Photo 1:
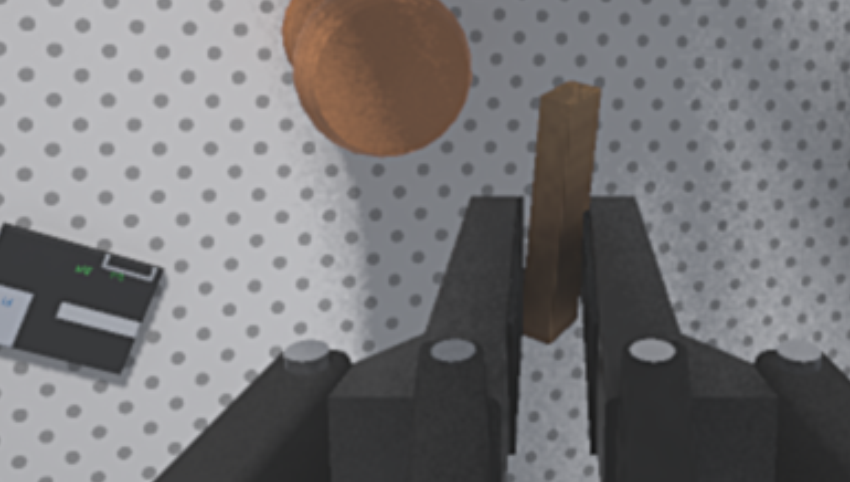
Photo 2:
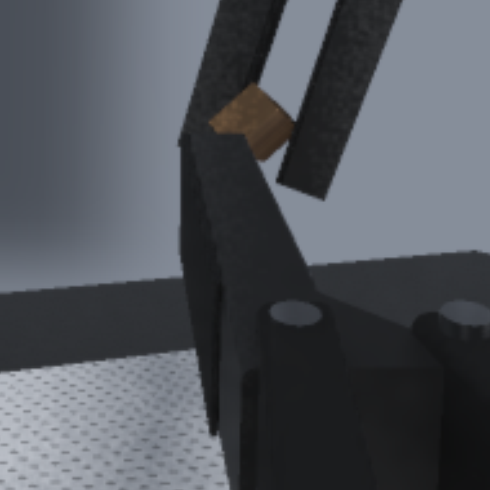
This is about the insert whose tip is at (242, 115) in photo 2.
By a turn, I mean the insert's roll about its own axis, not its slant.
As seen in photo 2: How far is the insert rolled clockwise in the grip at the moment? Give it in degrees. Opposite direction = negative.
29
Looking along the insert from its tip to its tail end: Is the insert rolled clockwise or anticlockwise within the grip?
clockwise
